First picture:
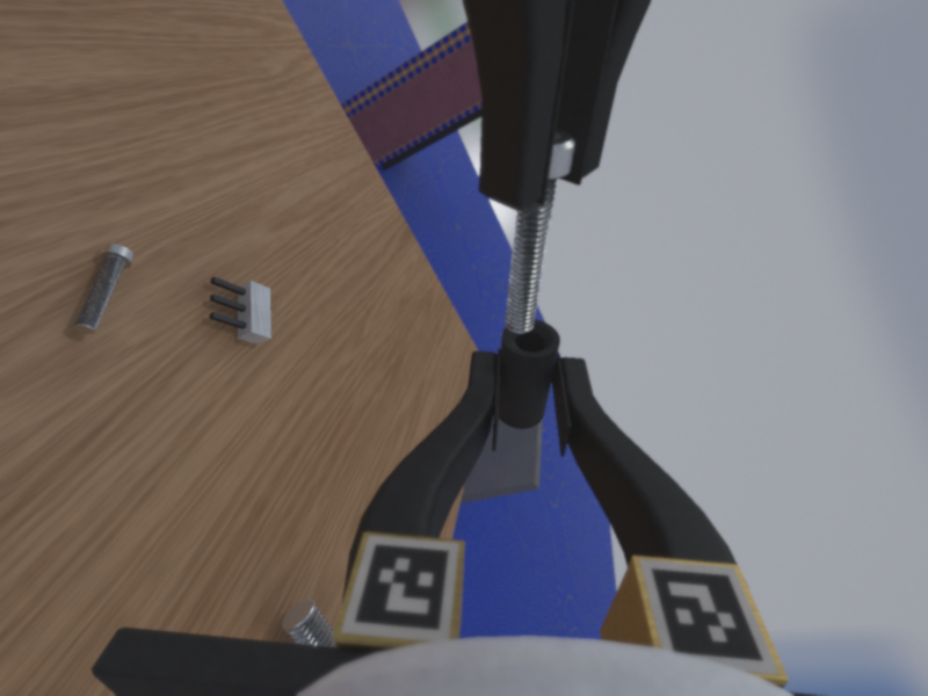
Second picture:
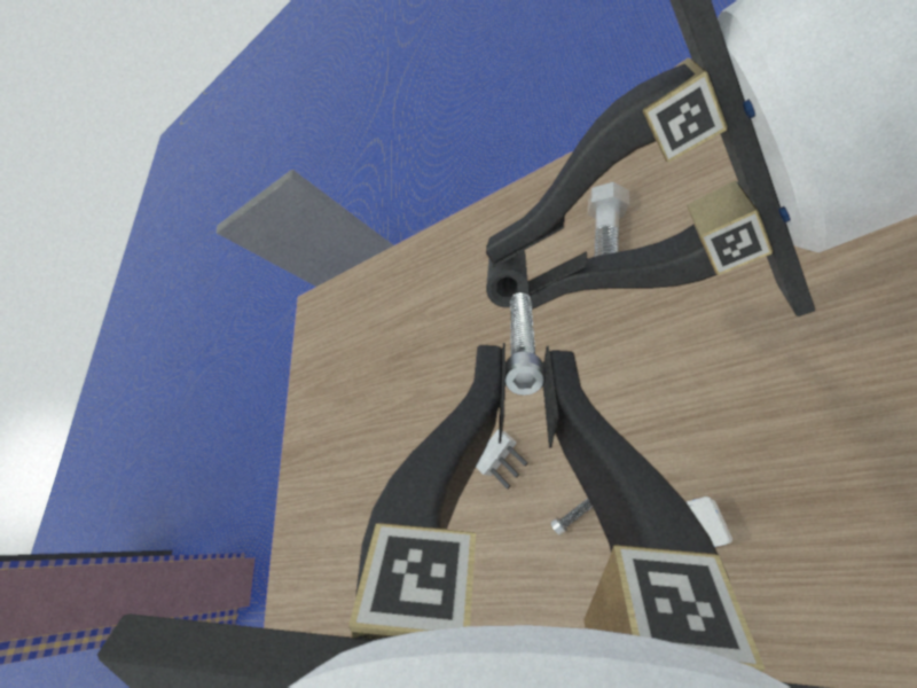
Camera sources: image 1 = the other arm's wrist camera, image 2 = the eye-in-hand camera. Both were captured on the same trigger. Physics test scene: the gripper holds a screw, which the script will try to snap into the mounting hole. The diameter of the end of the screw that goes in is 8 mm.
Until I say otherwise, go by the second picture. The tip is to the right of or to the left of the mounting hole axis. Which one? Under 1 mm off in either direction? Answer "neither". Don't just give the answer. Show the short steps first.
Tip at [520, 301], mounting hole at [507, 289]
Gap along the axis ≈ 7.2 mm
Pushed straight in, it lands at [520, 292]
Its miss has a component of 13.1 px to the right
Scale that way ≈ 2.53 px/mm
Offset = 13.1 / 2.53 = 5.2 mm
=> right
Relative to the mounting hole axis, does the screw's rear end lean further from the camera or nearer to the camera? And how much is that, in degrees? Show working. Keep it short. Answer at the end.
Tip at [520, 301]
30 mm back along its center line: [522, 345]
If it were straight, that would be at [522, 345]
The difference has a component of 0.0 px nearer to the camera
At about 2.51 px/mm, that's 0.0 / 2.51 = 0.0 mm
Its rear end leans asin(0.0 / 30) = 0° that way
=> 0°
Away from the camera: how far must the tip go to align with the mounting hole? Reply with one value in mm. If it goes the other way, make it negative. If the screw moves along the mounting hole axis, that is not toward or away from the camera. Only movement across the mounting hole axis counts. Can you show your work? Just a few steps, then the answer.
The second picture: tip at [520, 301], mounting hole at [507, 289]
The first picture: tip at [519, 324], mounting hole at [531, 337]
Let g be the gap along the axis, d the offset away from the second picture's camera, and s the offset to the right in the second picture
s ≈ 5.2 mm
In the second picture it looks 4.6 mm out along the axis: 0.45 g + 0.89 d - 0.03 s = 4.6
In the first picture it looks 2.8 mm out along the axis: 0.76 g + 0.27 d - 0.6 s = 2.8
Solving: g = 7.2 mm, d = 1.7 mm
=> -1.7
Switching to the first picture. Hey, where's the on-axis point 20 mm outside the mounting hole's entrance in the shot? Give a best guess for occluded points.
[540, 279]
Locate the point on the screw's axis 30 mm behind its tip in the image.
[532, 222]
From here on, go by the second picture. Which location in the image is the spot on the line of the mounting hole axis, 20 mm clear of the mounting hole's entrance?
[507, 314]
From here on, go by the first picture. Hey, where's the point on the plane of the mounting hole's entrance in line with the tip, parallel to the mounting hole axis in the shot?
[516, 344]
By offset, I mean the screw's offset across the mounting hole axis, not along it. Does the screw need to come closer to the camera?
No.
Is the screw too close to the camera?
Yes.
